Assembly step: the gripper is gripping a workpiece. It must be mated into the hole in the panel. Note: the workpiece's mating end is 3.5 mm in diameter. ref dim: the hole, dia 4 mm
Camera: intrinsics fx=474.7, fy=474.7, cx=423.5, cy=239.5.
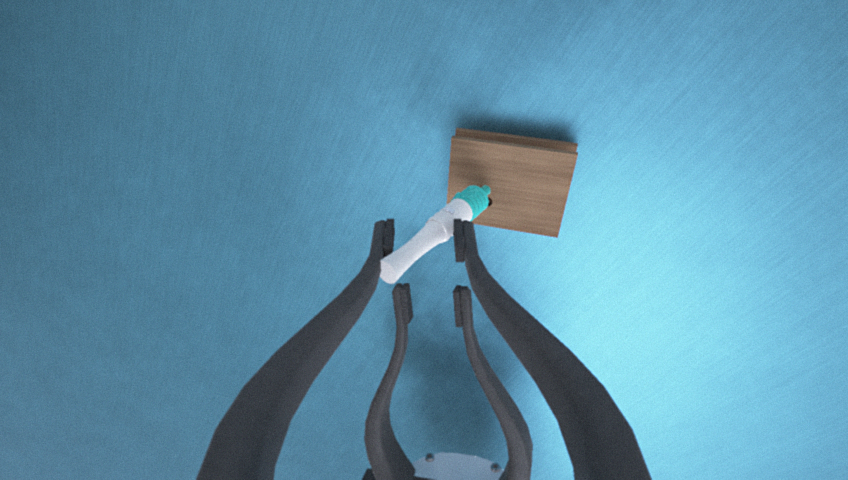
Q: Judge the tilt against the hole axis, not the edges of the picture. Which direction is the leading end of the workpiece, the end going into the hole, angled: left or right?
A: right
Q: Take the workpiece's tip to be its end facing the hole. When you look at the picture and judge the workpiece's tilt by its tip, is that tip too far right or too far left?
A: The tip is too far right.
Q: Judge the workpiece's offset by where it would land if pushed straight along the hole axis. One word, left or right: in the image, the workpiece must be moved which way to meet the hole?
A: right
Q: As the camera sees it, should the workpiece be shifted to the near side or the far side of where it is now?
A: the far side
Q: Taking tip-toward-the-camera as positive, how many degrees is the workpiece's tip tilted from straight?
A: 5 degrees
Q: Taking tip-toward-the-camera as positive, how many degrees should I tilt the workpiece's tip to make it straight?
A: -5 degrees
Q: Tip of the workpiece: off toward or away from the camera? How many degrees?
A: Toward, 5°
